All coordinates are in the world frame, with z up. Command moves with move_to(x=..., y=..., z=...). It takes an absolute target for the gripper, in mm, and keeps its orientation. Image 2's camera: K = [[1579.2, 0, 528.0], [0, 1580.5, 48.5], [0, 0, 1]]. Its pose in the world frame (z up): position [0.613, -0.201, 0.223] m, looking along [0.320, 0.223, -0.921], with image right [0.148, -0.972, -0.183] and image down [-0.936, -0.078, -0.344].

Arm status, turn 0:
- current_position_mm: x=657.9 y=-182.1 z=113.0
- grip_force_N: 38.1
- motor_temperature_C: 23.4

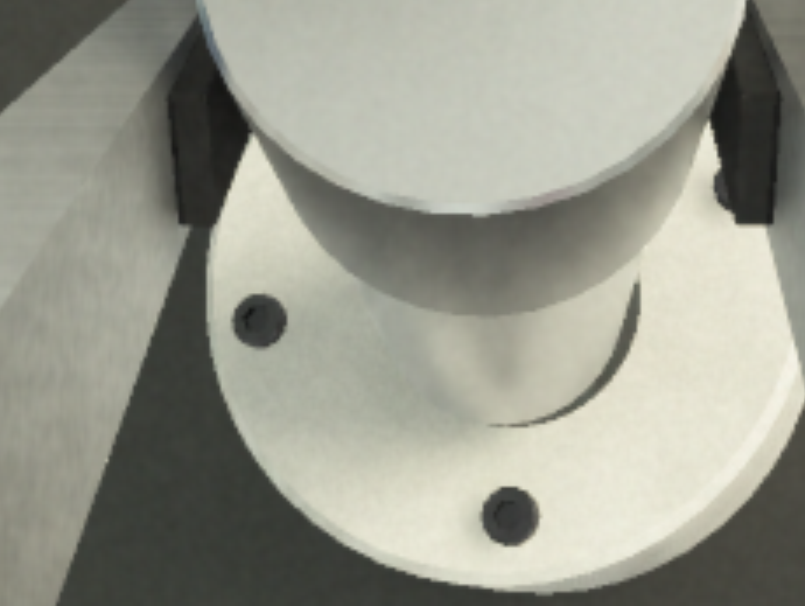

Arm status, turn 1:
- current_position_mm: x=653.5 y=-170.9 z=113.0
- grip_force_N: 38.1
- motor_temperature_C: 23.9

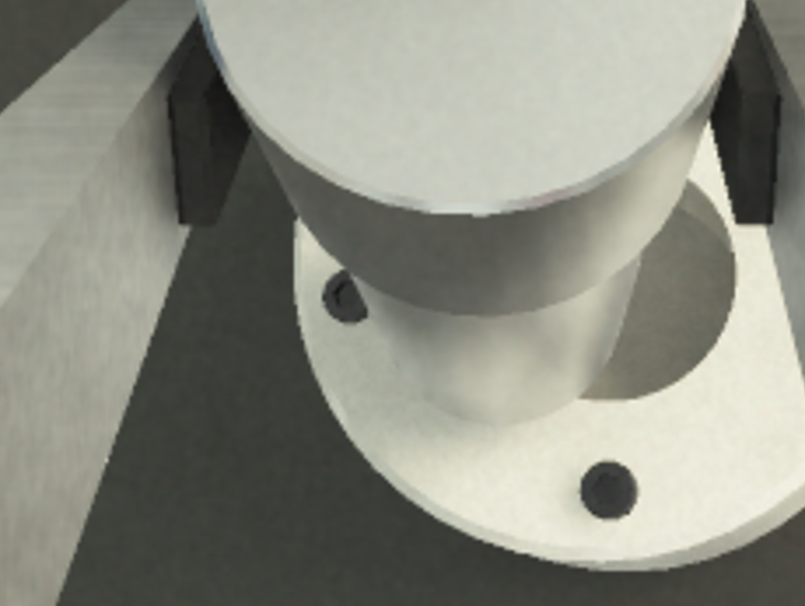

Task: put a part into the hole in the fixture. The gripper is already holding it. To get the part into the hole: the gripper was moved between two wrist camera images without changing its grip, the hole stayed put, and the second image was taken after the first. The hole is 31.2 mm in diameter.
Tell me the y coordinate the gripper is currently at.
-170.9
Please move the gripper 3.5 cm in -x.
move_to(x=618.5, y=-170.9, z=113.0)
